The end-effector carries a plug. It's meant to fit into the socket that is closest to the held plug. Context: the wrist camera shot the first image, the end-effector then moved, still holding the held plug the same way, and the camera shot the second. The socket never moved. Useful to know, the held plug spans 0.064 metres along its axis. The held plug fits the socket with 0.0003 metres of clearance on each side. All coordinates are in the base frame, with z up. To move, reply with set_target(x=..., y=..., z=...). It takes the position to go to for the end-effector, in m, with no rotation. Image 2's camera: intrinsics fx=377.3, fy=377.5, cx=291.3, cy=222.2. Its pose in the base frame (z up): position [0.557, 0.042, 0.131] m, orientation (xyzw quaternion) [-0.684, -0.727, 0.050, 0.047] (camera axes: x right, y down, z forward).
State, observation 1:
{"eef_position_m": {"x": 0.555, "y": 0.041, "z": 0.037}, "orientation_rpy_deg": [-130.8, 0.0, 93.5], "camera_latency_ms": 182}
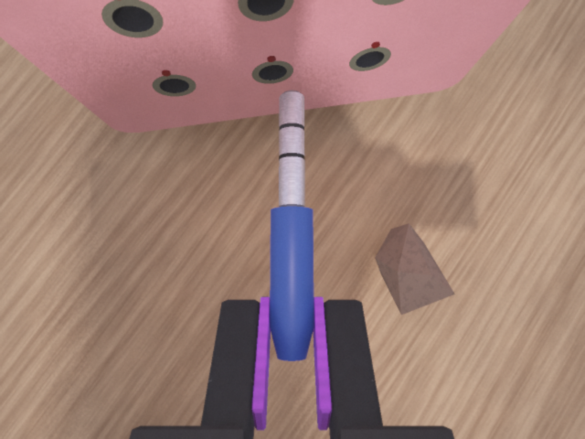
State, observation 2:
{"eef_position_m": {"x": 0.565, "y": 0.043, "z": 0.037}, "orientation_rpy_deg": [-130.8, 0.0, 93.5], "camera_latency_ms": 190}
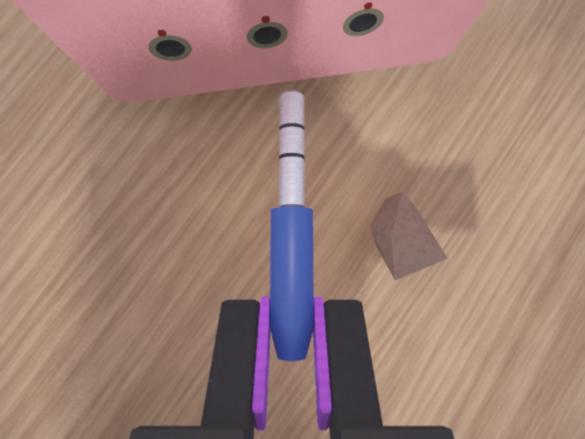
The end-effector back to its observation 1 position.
set_target(x=0.555, y=0.041, z=0.037)
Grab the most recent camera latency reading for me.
190 ms
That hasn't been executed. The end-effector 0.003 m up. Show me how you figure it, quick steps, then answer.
Now at {"x": 0.565, "y": 0.043, "z": 0.037}
Move by {"x": 0.000, "y": 0.000, "z": 0.003}
x: 0.565 + 0.000 = 0.565
y: 0.043 + 0.000 = 0.043
z: 0.037 + 0.003 = 0.040
Answer: set_target(x=0.565, y=0.043, z=0.040)
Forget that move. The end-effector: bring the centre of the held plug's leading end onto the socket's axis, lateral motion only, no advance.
set_target(x=0.566, y=0.039, z=0.041)
